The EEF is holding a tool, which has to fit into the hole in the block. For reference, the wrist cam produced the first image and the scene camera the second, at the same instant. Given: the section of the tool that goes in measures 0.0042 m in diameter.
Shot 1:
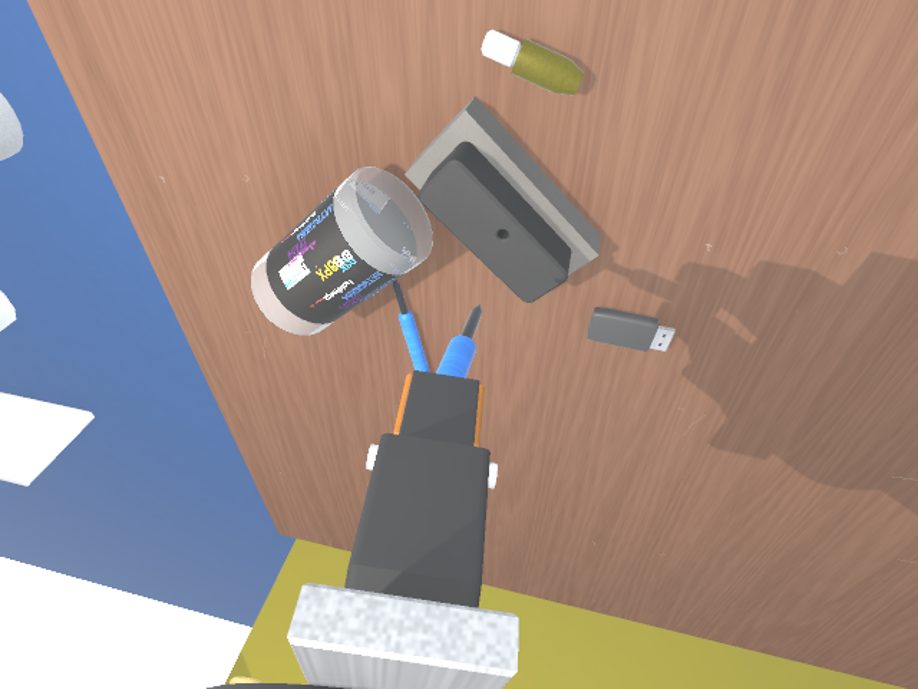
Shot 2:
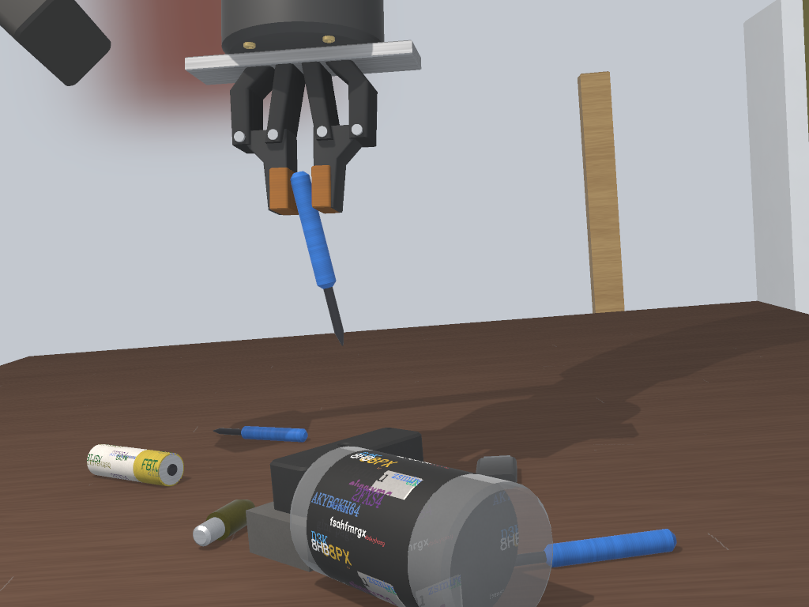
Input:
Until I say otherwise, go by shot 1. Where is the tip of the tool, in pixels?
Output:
(479,305)
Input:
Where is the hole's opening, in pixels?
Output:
(502,235)
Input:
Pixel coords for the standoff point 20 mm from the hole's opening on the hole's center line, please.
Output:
(493,261)
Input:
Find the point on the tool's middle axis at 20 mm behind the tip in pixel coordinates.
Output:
(468,333)
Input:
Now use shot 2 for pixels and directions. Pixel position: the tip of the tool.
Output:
(342,345)
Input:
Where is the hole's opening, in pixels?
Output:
(344,444)
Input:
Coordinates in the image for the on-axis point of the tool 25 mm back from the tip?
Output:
(328,290)
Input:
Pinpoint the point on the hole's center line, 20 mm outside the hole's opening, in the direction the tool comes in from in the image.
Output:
(340,399)
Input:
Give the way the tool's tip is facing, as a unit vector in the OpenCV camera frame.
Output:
[0.24, 0.97, 0.07]
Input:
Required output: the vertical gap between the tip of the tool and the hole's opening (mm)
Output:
44 mm
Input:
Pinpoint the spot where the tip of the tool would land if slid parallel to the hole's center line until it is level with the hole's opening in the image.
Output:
(351,443)
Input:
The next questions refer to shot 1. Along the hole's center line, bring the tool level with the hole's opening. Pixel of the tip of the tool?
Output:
(501,242)
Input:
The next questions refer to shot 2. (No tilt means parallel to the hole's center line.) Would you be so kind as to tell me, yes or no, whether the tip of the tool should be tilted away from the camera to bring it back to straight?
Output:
Yes
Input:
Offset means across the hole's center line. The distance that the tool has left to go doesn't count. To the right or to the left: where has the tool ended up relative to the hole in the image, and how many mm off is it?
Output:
To the right, 3 mm
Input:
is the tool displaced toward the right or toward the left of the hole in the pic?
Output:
toward the right
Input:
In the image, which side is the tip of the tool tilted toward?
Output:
Right
